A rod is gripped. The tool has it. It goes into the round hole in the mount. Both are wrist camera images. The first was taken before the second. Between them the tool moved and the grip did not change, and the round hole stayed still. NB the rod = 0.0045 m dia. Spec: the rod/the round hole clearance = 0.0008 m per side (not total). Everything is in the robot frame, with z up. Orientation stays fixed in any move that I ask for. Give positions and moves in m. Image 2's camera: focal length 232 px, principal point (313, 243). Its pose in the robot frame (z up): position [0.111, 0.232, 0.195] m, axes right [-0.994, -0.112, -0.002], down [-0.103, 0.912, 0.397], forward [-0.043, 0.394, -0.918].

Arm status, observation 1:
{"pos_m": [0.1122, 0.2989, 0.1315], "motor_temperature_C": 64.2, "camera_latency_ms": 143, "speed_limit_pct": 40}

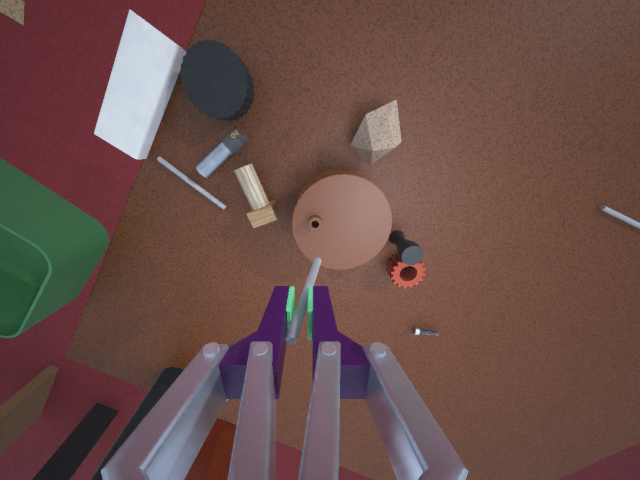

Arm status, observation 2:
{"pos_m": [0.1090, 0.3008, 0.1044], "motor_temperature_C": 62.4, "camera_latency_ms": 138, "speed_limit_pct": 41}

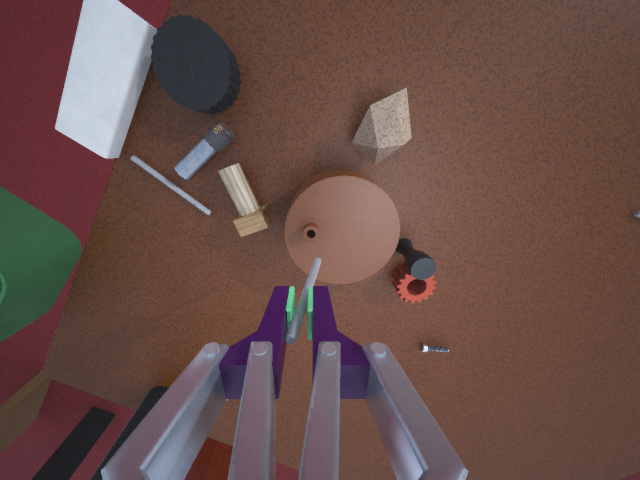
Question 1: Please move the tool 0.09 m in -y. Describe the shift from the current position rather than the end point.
[0.0000, -0.0900, 0.0000]
